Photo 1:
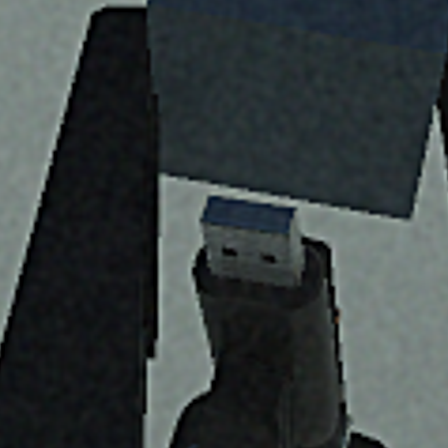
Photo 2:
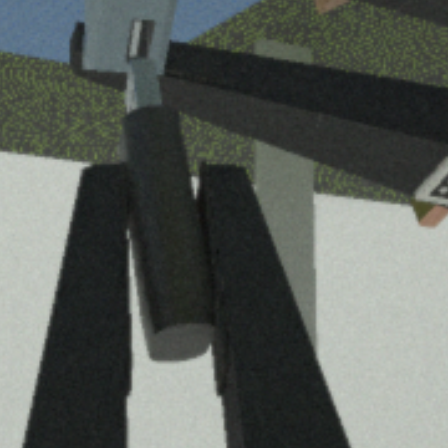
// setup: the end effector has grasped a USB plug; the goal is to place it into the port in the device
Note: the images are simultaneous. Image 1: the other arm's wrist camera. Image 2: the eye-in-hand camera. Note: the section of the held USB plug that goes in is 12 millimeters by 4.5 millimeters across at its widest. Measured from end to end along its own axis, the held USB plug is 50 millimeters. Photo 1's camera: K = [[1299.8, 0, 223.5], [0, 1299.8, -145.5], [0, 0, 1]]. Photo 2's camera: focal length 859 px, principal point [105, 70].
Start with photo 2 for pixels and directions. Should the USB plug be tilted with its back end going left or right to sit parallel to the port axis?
left
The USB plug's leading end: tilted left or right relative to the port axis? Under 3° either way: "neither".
left
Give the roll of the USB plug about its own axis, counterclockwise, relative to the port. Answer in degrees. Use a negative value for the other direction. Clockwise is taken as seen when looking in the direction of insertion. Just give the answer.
3
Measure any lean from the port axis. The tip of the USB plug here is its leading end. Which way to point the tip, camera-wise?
Away from the camera.
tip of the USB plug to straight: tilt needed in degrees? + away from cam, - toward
+9°
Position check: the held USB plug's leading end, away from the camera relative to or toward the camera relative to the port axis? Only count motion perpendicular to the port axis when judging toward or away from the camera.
toward
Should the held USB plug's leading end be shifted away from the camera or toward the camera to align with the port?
away
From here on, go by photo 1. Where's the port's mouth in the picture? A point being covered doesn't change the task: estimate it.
[319, 161]
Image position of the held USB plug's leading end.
[248, 214]
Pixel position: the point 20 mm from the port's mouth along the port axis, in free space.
[311, 242]
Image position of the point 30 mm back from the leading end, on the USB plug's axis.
[270, 340]
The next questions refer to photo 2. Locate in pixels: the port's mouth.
[139, 42]
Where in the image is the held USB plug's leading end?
[139, 77]
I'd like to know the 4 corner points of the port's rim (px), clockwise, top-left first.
[131, 18], [155, 20], [147, 64], [124, 62]
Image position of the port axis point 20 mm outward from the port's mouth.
[143, 112]
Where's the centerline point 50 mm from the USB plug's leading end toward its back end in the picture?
[181, 342]
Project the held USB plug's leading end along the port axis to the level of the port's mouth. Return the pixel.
[135, 10]
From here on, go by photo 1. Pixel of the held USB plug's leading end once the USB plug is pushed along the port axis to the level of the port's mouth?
[250, 134]
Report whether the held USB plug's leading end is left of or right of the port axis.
left
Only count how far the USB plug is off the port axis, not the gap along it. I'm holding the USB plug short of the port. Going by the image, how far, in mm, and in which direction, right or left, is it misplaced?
8.3 mm, left
